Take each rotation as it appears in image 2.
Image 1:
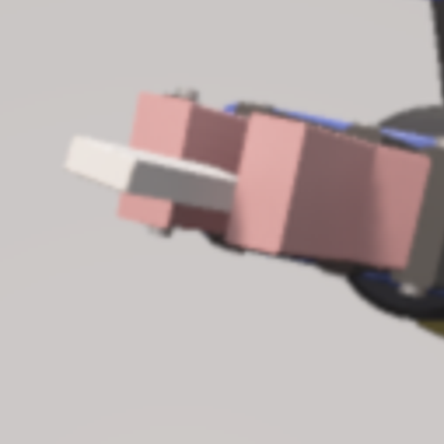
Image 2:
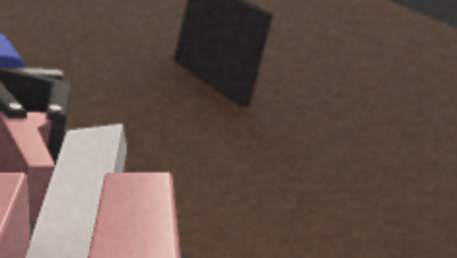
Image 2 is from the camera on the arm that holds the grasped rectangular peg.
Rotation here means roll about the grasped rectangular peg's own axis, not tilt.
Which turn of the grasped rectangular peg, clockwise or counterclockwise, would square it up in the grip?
Clockwise
